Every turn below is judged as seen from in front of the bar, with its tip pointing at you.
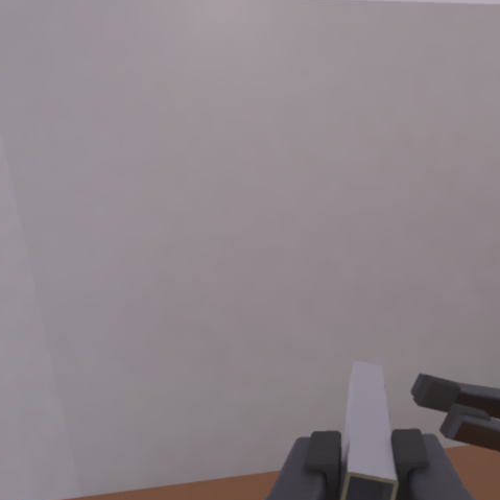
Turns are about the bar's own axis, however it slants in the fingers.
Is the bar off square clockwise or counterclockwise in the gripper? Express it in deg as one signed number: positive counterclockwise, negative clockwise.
13
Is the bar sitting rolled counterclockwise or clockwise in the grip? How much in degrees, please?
13 degrees counterclockwise
